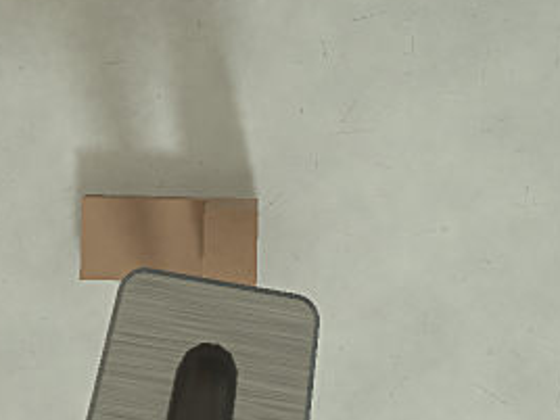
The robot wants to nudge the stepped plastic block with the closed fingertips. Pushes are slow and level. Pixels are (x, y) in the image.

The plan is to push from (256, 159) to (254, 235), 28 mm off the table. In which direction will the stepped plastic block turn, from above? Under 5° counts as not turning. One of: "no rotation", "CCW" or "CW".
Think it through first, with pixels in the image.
In the image, it goes mostly down.
The center of mass is at (194, 242). Projected to the push's height, it's at (191, 248).
The push's line passes right of the center of mass.
Pushing down, right of the center of mass, turns it clockwise.
Answer: CW
